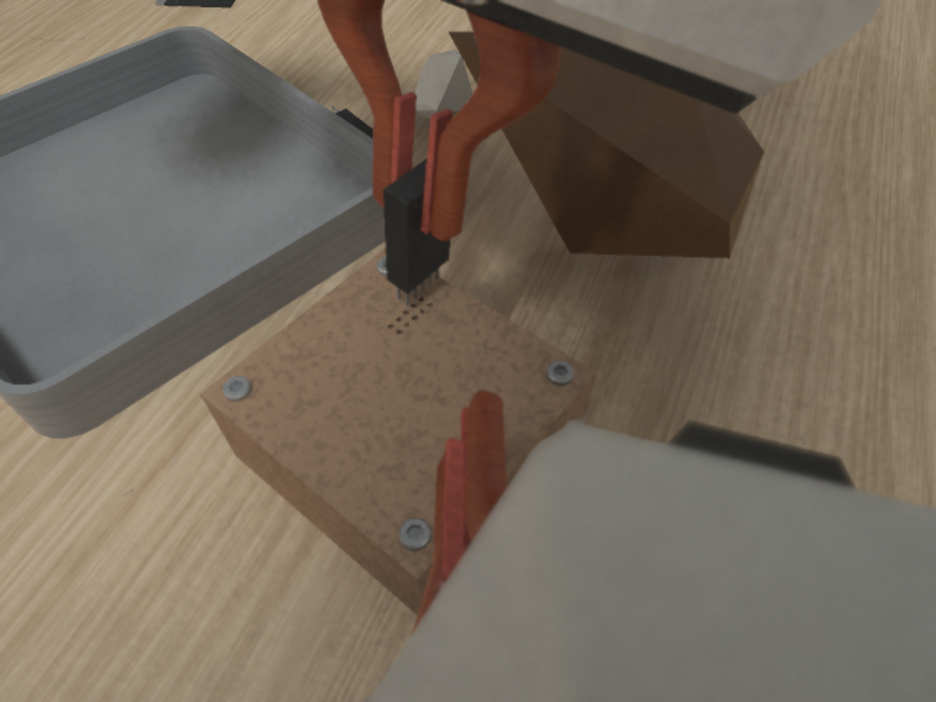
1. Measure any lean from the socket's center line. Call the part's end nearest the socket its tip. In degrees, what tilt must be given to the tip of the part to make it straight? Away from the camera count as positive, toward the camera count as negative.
-3.0°

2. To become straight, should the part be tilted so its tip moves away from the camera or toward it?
It should be tilted so its tip moves toward the camera.

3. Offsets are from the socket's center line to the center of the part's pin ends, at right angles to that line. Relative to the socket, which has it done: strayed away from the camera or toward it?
away

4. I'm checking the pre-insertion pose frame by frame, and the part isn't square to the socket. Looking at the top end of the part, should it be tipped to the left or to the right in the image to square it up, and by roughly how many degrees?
To the left, about 4.0°

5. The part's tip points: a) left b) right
a

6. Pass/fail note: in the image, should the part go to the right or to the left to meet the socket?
To the left

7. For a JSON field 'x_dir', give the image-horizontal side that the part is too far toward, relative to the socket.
right

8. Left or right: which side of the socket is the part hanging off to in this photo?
right
